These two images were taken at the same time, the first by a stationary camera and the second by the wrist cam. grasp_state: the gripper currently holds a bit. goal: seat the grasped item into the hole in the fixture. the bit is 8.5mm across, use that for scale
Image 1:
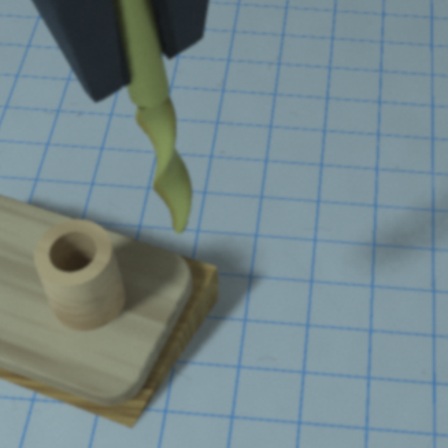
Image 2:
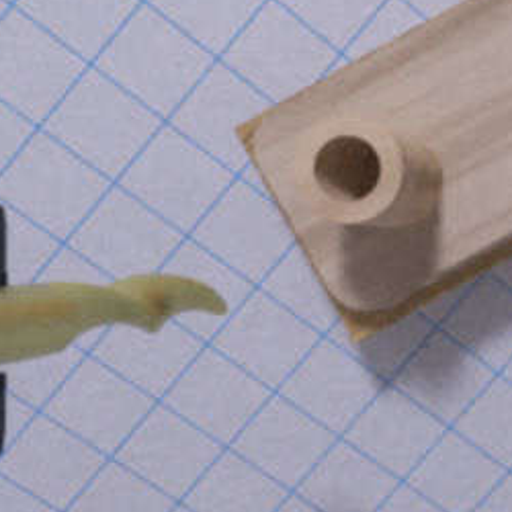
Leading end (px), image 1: [180, 219]
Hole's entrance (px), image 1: [72, 251]
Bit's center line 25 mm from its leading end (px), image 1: [161, 143]
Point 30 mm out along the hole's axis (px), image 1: [47, 175]
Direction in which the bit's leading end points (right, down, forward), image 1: [0.12, 0.68, 0.72]
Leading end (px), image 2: [203, 296]
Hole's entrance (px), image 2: [347, 168]
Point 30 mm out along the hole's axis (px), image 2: [253, 147]
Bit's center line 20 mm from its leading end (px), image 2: [133, 306]
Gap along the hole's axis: 12.4 mm
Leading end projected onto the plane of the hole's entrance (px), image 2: [245, 294]
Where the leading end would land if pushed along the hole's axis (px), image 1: [187, 249]
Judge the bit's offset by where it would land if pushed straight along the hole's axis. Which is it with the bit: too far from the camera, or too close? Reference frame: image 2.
Too far from the camera, 15.3 mm.
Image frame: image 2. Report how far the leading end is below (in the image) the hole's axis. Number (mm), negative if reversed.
21.9
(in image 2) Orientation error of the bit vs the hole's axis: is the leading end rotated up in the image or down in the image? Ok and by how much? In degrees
2 degrees up
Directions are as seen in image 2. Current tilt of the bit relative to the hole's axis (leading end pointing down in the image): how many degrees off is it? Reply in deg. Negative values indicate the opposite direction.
-2
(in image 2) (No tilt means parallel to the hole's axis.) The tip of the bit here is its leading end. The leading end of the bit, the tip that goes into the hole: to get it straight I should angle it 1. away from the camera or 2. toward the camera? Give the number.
2
